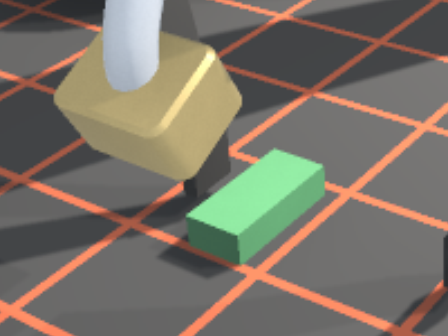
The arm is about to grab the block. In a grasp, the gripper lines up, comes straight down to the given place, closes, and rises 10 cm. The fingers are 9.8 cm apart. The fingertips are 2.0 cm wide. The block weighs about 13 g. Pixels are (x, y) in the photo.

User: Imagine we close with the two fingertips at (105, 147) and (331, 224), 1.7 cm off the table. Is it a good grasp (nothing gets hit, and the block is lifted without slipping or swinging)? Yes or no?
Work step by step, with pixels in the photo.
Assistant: Way in: clear.
Between the pads: nothing. They close 0.4 cm short of it.
Answer: No
